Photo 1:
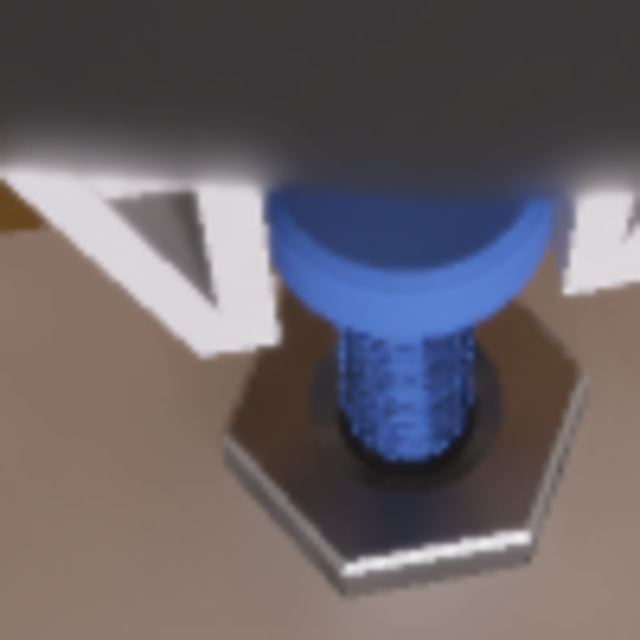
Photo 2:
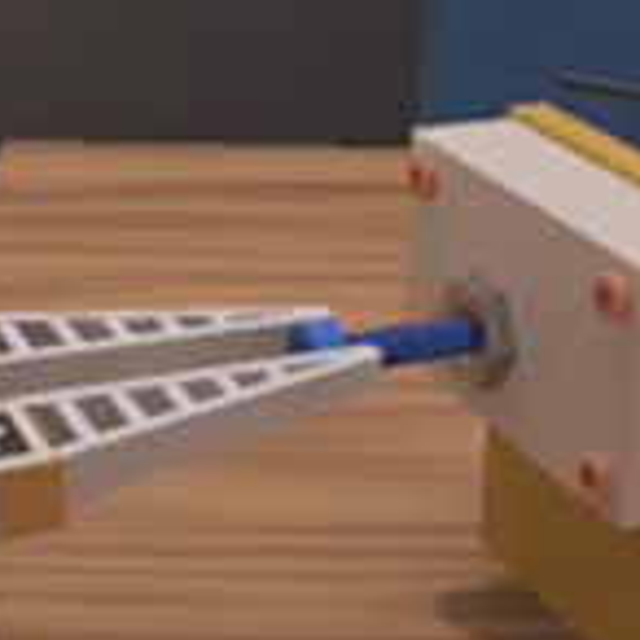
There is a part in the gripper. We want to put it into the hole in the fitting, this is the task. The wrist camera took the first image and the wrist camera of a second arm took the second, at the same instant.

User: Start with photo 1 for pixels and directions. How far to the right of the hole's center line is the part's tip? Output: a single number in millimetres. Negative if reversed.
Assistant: 0
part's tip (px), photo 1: (406, 401)
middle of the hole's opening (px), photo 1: (406, 402)
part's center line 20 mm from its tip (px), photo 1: (405, 208)
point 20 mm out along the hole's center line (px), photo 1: (405, 210)
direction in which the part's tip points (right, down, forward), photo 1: [-0.05, 0.33, 0.94]
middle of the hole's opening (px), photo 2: (463, 334)
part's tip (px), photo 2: (462, 334)
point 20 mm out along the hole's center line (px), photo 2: (336, 356)
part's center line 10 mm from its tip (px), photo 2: (400, 345)
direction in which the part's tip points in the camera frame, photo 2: [0.84, -0.15, 0.52]
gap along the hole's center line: 0 mm
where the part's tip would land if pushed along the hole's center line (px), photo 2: (463, 334)
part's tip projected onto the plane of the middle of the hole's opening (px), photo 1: (406, 402)
